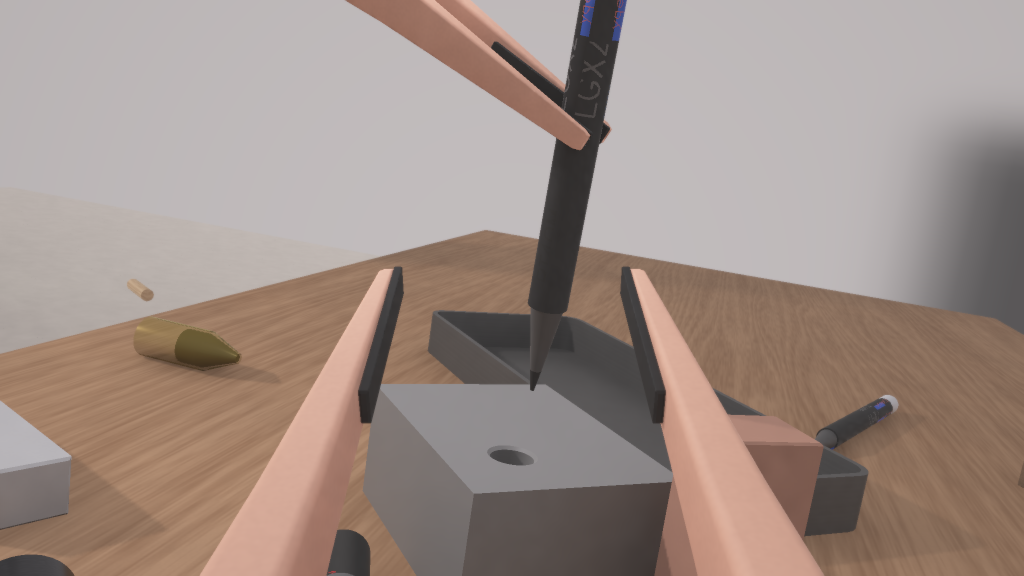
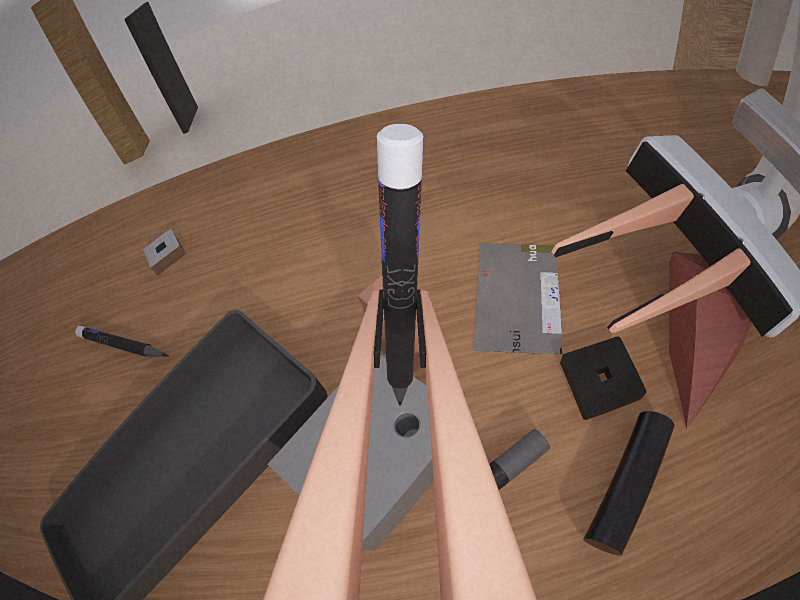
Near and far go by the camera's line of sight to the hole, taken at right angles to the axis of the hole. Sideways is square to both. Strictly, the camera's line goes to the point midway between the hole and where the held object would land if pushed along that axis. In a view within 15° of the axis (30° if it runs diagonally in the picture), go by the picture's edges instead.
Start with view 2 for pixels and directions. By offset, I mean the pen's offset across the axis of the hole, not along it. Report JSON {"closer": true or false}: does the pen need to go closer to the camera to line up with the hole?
{"closer": true}
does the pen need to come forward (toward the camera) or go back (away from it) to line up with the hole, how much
forward, 2.5 mm
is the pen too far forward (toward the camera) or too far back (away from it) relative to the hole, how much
too far back, 2.5 mm
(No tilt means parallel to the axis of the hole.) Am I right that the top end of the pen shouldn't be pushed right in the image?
Yes
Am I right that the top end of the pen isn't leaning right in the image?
No
